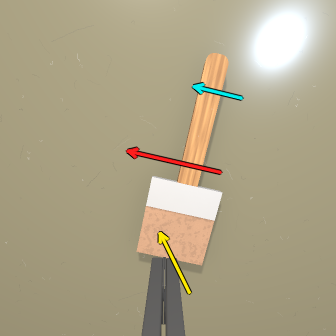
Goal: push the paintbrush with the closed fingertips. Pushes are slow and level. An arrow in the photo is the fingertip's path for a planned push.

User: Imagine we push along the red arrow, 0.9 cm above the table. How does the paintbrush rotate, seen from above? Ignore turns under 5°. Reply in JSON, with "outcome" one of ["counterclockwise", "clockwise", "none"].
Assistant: {"outcome": "counterclockwise"}
